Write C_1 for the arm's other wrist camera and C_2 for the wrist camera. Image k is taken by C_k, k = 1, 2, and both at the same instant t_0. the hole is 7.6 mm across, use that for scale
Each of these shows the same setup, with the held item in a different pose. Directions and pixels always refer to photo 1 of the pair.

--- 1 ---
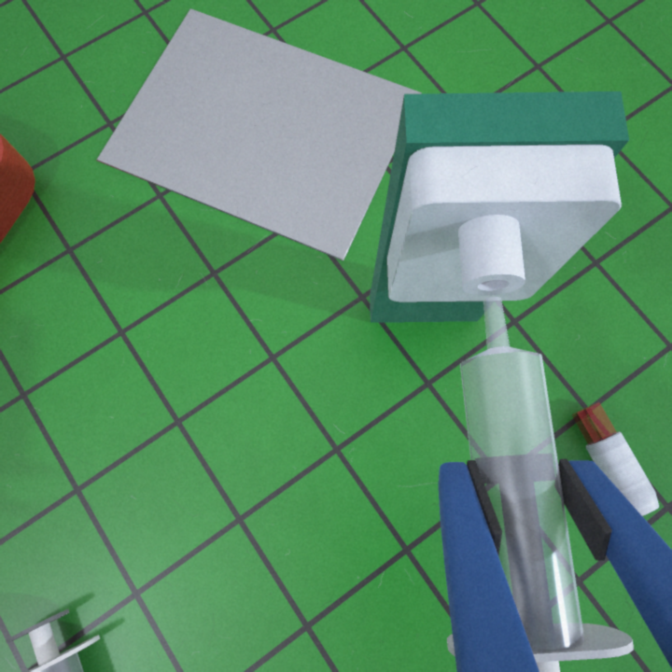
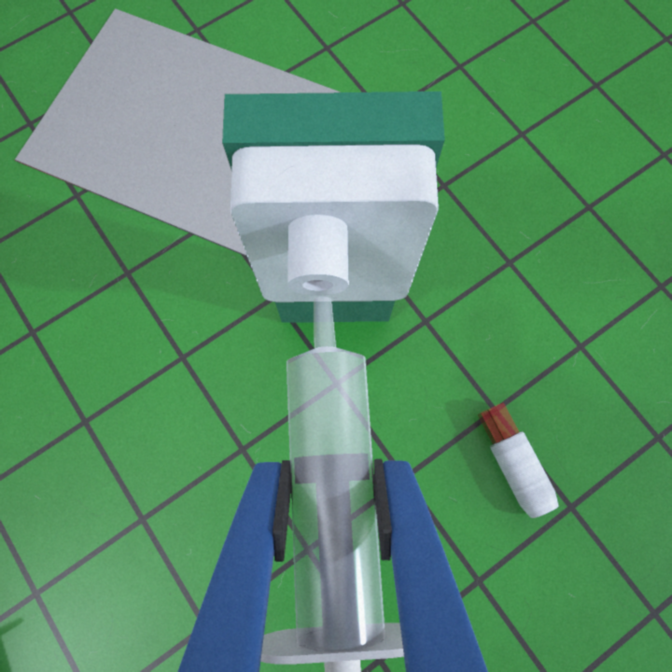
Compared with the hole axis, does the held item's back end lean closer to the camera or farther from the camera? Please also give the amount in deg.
2 degrees farther

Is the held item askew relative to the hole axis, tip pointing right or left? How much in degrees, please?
2 degrees left

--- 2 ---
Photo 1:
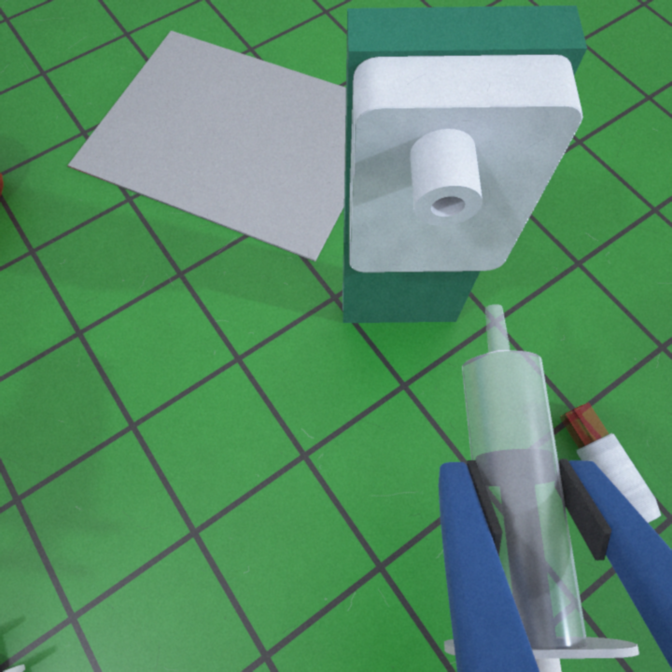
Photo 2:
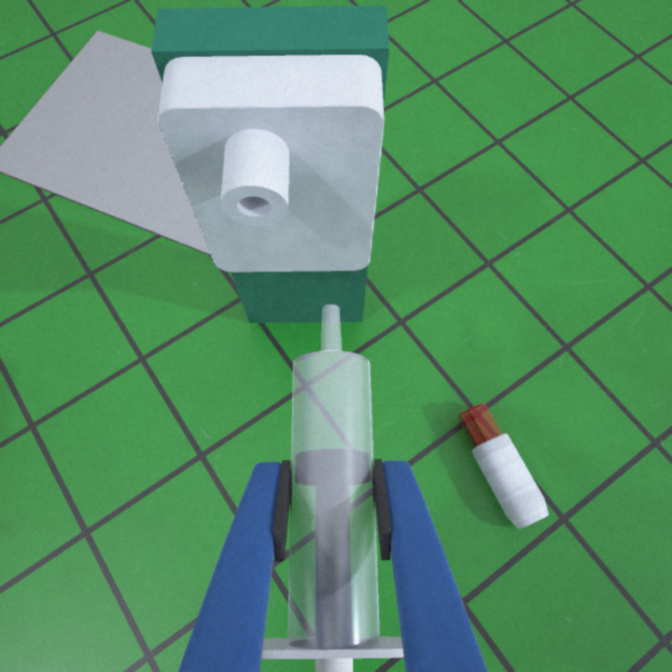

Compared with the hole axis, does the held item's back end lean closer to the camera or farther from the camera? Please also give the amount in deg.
0 degrees

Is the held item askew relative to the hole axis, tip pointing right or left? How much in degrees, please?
0 degrees

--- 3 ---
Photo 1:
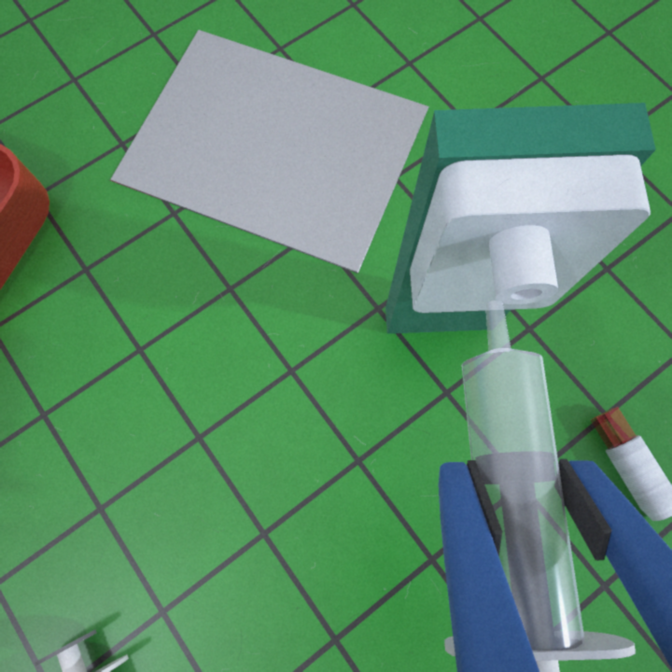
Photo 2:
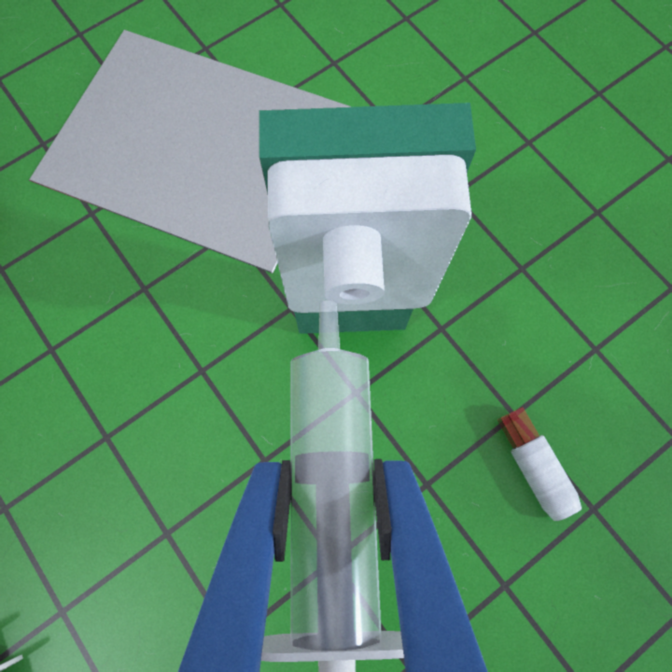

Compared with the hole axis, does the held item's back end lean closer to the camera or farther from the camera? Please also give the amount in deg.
2 degrees closer

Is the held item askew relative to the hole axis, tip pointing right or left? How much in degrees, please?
0 degrees

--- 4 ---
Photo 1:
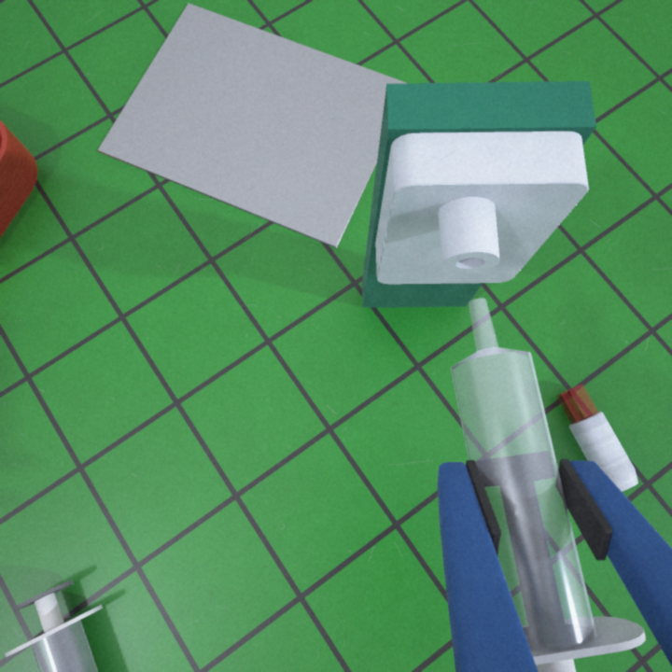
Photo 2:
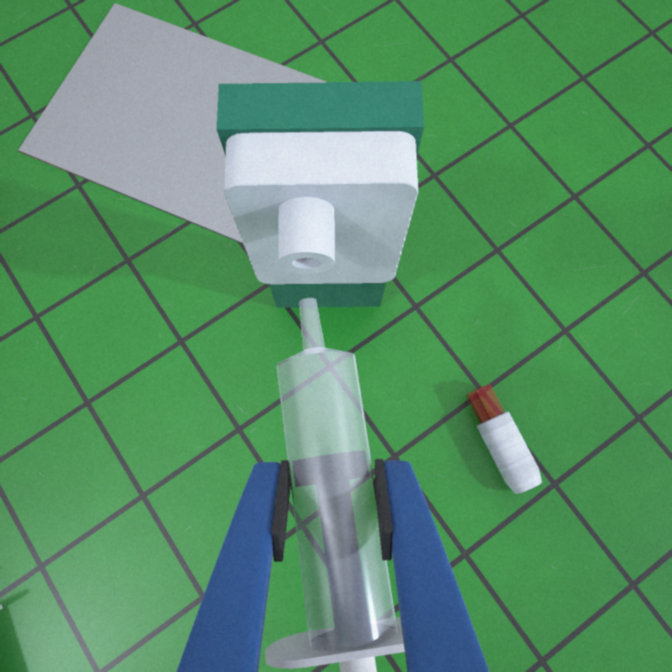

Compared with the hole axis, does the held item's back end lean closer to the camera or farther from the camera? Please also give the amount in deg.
2 degrees farther

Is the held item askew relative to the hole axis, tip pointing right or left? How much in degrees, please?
7 degrees left

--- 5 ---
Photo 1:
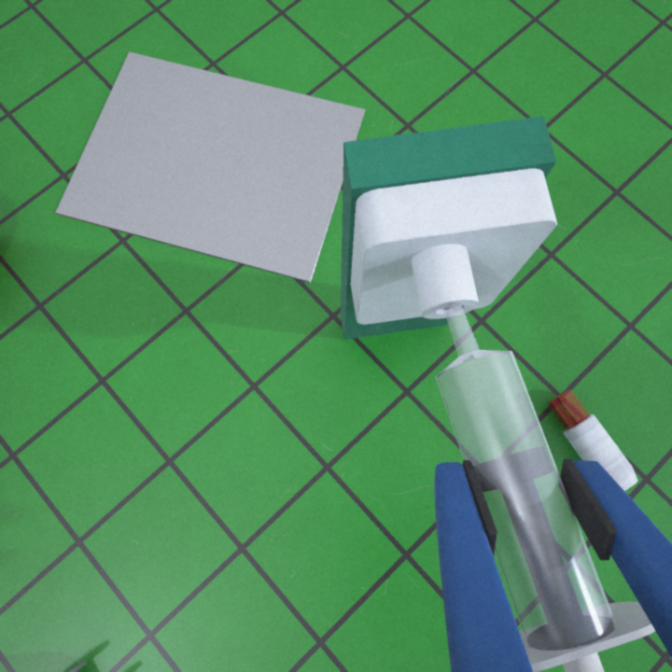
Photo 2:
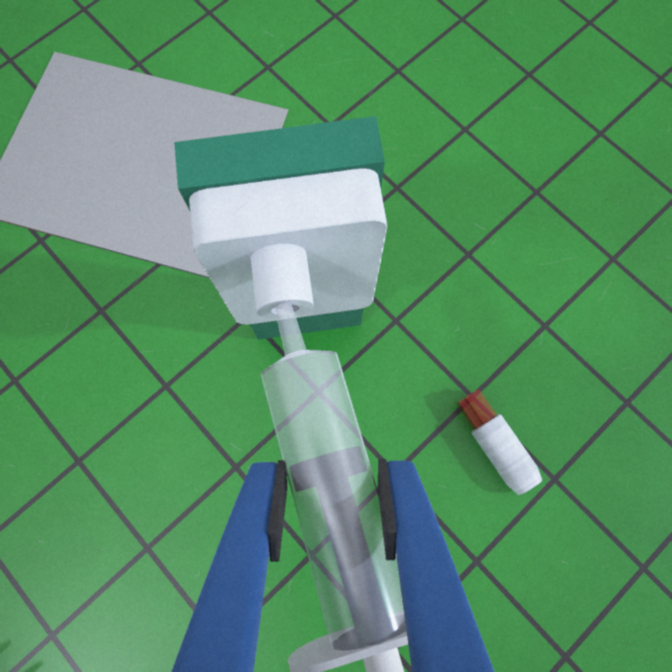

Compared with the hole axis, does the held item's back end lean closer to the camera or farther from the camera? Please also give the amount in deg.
2 degrees farther

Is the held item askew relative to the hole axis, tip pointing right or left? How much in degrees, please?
8 degrees left

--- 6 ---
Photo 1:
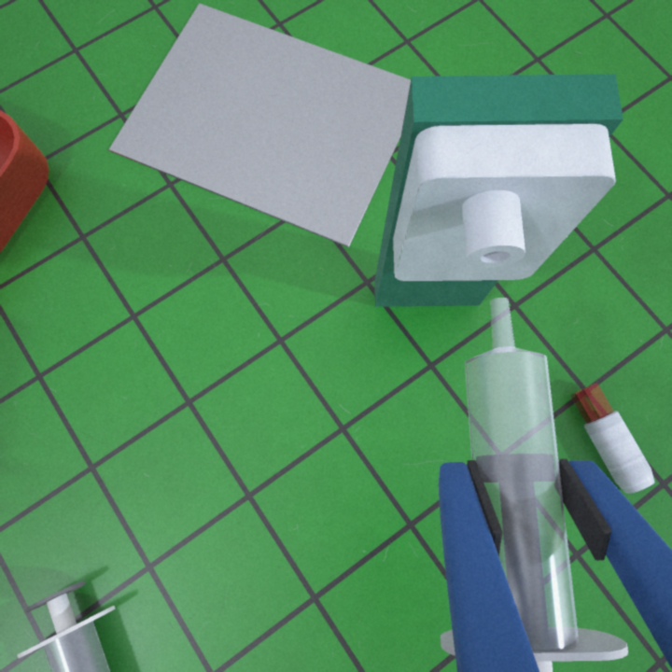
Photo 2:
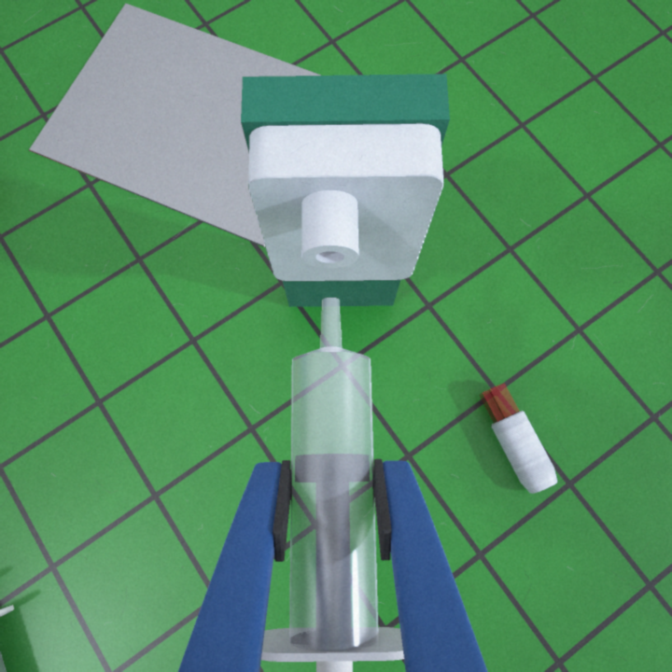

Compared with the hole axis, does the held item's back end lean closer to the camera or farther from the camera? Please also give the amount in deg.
0 degrees

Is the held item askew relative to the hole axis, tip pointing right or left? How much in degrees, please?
0 degrees
